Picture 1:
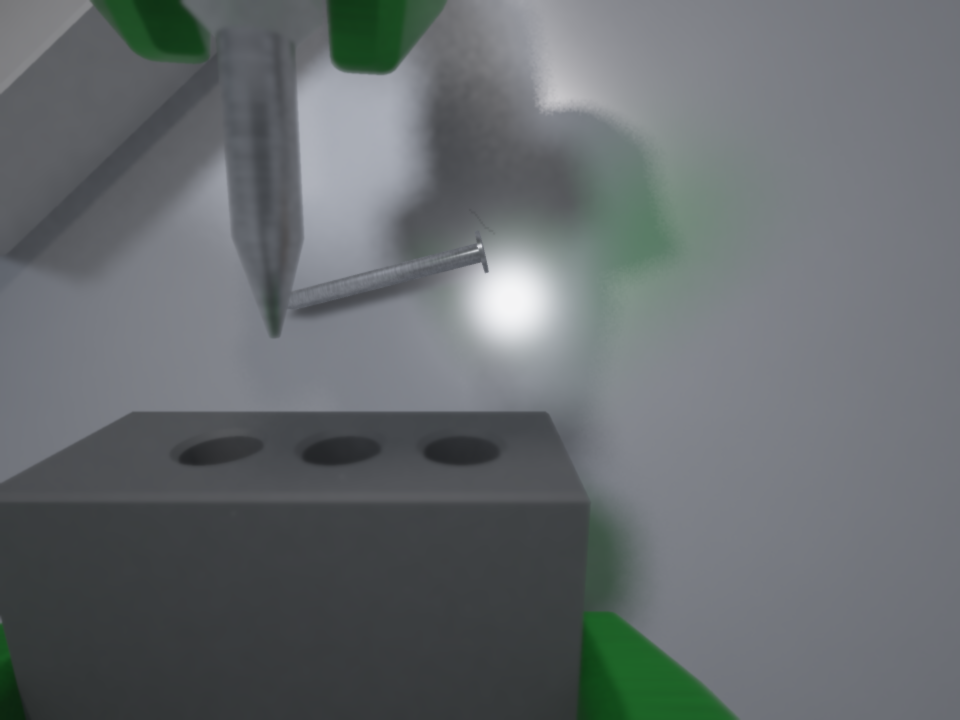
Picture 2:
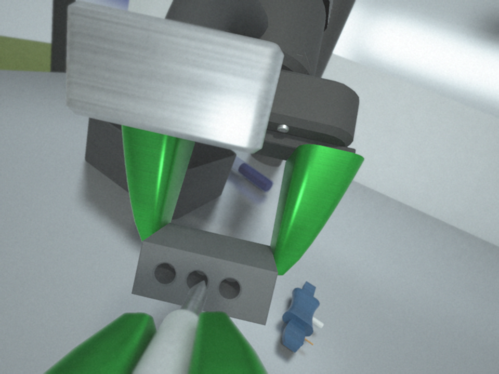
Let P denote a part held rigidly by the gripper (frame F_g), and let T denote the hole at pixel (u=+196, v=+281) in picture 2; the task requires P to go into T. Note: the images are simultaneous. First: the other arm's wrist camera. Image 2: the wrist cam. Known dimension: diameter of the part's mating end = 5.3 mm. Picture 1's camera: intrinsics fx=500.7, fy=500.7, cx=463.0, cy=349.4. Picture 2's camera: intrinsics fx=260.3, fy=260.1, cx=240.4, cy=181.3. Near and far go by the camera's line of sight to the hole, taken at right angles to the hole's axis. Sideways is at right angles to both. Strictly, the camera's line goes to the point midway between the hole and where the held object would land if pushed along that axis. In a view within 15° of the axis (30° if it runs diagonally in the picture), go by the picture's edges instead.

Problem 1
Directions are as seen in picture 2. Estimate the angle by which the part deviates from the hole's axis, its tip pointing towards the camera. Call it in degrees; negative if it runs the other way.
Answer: 1.5
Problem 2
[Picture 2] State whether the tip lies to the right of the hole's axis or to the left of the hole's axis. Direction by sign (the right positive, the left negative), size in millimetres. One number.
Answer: 2
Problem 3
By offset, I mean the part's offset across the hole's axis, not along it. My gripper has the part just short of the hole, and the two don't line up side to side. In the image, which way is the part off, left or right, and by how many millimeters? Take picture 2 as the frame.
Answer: Right, 2 mm
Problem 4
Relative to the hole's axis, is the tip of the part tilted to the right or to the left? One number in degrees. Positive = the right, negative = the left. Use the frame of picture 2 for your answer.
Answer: 0.7
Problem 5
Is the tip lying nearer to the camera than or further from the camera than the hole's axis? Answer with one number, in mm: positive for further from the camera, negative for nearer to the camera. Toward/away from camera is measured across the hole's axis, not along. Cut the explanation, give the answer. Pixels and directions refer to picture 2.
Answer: -7
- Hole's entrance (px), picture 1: (341, 445)
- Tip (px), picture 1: (274, 336)
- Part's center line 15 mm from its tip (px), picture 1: (262, 141)
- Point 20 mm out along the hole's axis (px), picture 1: (329, 239)
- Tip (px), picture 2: (203, 281)
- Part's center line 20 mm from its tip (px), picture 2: (187, 320)
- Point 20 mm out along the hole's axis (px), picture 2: (182, 312)
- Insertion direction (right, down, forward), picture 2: [0.03, -0.04, 1.00]
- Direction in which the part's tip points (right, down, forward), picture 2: [0.05, -0.06, 1.00]
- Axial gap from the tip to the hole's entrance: 12 mm
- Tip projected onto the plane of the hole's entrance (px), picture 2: (209, 267)
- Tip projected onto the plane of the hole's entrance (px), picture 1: (287, 475)
